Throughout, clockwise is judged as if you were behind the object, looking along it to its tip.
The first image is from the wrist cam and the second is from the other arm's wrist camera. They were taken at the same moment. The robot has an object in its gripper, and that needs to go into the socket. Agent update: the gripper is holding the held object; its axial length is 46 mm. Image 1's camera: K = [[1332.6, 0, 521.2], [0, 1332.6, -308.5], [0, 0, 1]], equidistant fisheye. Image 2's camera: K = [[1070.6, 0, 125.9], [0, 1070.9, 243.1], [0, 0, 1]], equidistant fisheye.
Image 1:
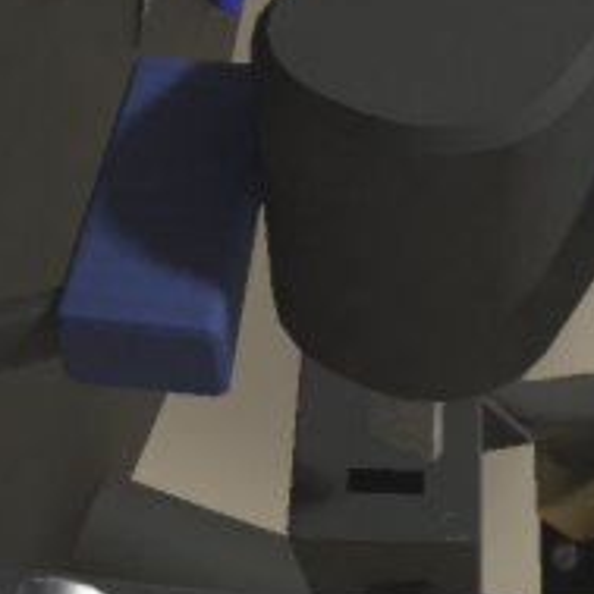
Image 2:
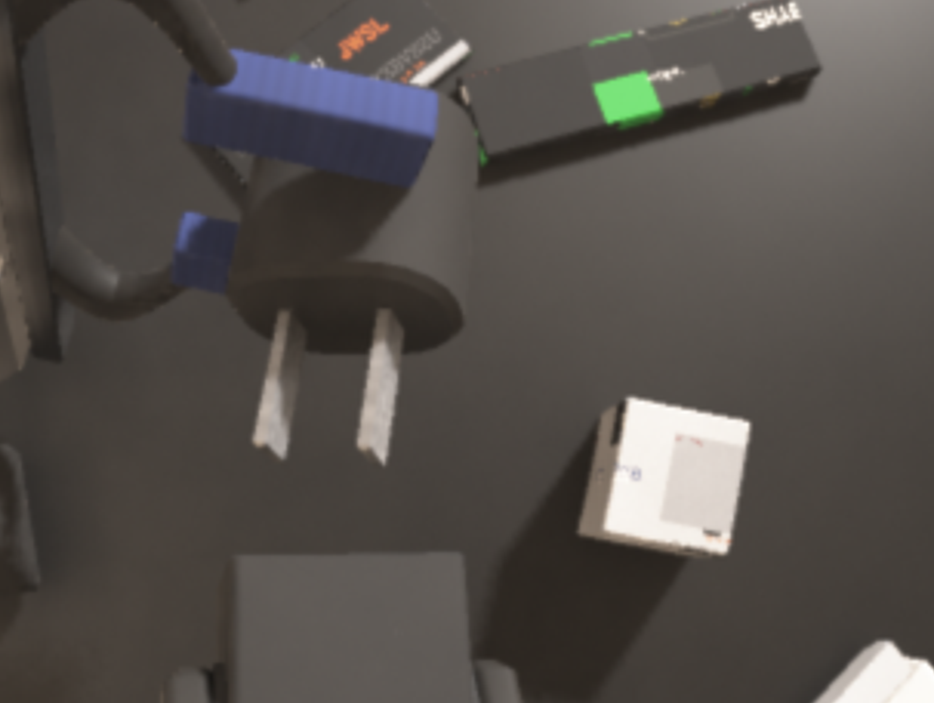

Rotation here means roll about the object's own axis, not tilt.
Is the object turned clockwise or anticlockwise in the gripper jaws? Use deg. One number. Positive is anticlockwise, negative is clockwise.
-28
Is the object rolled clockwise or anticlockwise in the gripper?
Clockwise
